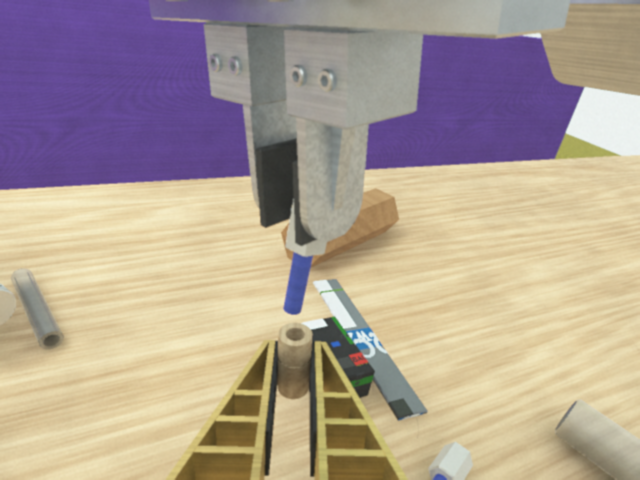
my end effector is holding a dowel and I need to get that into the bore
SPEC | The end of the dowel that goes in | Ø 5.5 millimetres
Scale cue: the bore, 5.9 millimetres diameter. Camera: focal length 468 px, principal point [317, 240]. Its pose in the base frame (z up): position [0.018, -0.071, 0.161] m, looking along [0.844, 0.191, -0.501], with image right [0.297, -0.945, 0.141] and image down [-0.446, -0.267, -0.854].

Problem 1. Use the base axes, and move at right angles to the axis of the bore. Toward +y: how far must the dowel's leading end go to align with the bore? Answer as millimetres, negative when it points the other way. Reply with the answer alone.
-0.7

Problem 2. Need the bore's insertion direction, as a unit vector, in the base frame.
[0.04, -0.08, -1.00]

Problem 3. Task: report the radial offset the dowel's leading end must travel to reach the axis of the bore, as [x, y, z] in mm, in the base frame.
[1.6, -0.7, 0.1]

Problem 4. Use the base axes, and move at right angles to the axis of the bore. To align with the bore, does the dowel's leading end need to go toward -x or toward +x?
+x

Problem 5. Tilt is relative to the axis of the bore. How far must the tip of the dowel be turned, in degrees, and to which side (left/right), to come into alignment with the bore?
7 degrees, right

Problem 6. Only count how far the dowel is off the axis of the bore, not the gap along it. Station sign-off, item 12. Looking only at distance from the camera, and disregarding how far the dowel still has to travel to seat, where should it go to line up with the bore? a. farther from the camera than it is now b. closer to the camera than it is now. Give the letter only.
a
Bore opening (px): [295, 333]
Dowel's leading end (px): [292, 309]
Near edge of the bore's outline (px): [295, 340]
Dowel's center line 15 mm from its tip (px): [300, 266]
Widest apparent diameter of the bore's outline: 19 px
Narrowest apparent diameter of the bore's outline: 13 px
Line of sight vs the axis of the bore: 48 degrees
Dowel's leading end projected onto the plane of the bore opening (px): [291, 336]
